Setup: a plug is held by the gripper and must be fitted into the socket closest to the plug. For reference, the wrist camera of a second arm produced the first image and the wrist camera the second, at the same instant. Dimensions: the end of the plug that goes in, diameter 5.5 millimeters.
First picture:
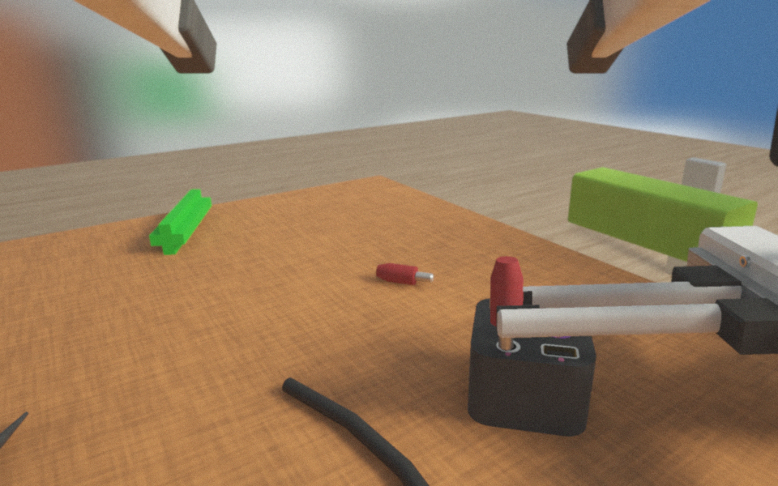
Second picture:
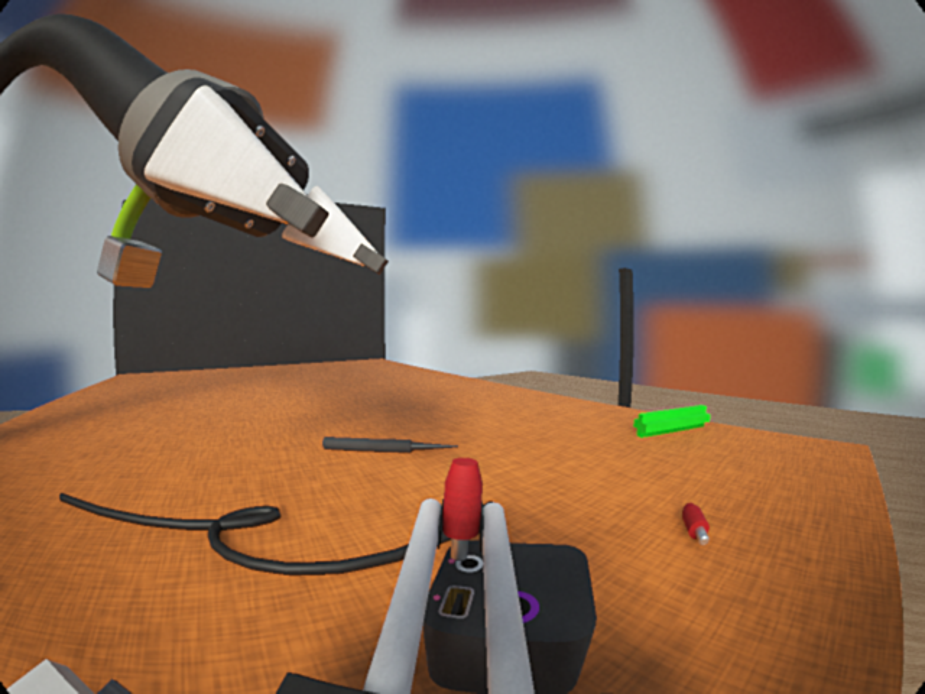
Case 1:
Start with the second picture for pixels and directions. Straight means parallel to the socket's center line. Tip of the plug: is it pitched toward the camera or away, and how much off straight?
Toward, 2°

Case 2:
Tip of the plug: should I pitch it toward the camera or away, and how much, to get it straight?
Away, 2°

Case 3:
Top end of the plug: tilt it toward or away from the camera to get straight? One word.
toward

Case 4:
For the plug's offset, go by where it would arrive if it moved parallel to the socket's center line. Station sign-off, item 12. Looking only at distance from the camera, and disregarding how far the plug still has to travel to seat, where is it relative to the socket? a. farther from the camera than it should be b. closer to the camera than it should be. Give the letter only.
a

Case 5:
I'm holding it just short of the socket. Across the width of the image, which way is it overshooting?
To the left.

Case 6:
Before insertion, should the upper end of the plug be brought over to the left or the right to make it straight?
left
